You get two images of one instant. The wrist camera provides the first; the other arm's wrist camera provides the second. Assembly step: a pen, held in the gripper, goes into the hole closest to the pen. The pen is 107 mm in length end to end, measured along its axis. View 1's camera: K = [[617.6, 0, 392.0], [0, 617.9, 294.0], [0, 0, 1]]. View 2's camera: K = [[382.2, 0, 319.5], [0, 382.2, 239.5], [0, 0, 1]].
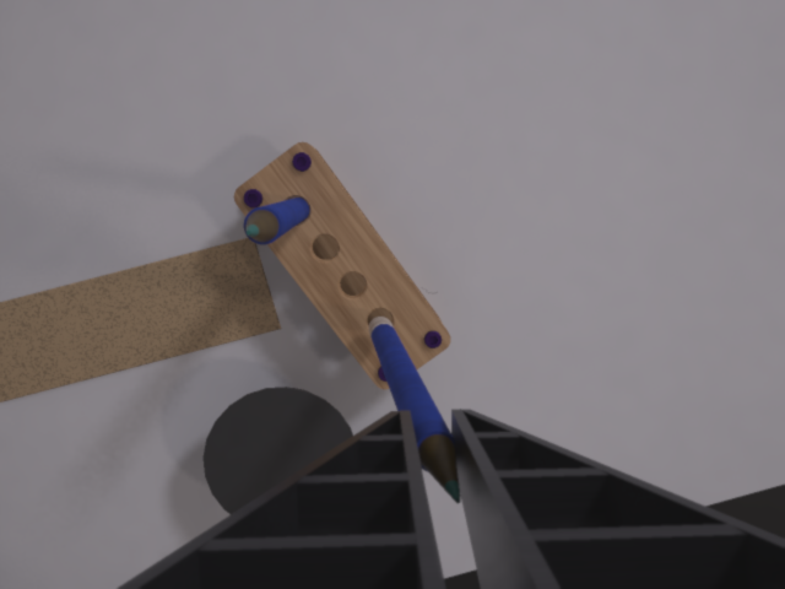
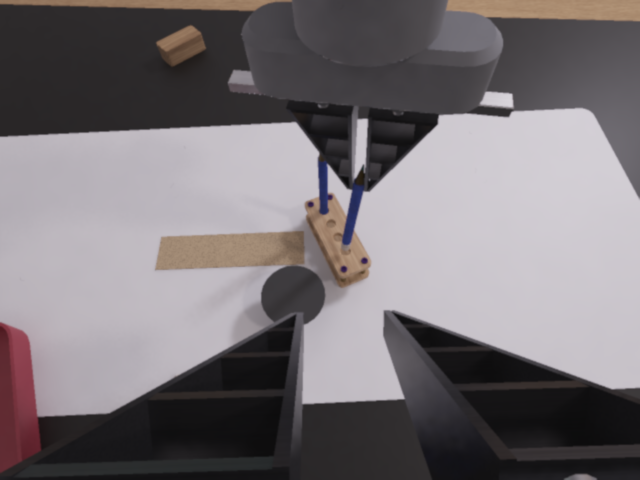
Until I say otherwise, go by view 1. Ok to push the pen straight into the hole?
Not yet. Tilt the pen's back end 3.9° to the left, pivoting on its leading end. Then slide it straight in.
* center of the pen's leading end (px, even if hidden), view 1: (380, 327)
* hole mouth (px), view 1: (379, 321)
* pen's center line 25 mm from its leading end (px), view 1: (389, 349)
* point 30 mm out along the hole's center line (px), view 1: (383, 345)
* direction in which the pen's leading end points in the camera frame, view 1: [-0.13, -0.18, 0.98]
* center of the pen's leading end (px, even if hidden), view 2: (345, 247)
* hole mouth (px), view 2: (345, 251)
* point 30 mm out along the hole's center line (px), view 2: (346, 233)
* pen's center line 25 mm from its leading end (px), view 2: (348, 232)
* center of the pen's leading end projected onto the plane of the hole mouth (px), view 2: (344, 251)
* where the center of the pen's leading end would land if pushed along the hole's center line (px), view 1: (379, 322)

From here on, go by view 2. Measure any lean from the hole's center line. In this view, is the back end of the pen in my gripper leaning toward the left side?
No

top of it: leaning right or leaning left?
right
